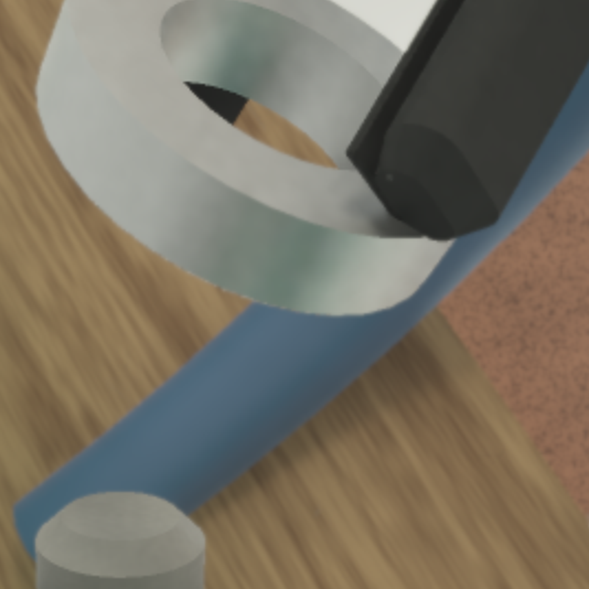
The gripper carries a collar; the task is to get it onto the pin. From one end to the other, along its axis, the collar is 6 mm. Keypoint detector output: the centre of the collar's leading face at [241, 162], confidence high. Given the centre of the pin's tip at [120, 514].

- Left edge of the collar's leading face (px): [36, 84]
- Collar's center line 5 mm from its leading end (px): [276, 97]
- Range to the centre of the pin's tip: 8.9 cm
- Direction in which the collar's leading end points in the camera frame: [-0.36, 0.58, 0.73]
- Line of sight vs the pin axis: 65.8°
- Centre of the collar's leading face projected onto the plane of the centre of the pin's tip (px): [225, 522]
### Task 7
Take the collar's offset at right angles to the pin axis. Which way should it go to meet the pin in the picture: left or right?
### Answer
Left
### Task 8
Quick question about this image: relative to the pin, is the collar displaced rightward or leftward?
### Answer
It's displaced rightward.
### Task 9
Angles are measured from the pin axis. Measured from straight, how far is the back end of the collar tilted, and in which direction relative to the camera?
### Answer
25.1°, toward the camera
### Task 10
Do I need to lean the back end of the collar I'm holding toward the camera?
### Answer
No.
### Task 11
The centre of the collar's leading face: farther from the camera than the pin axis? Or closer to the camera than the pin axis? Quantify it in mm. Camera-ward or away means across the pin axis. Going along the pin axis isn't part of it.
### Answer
Closer, 1 mm
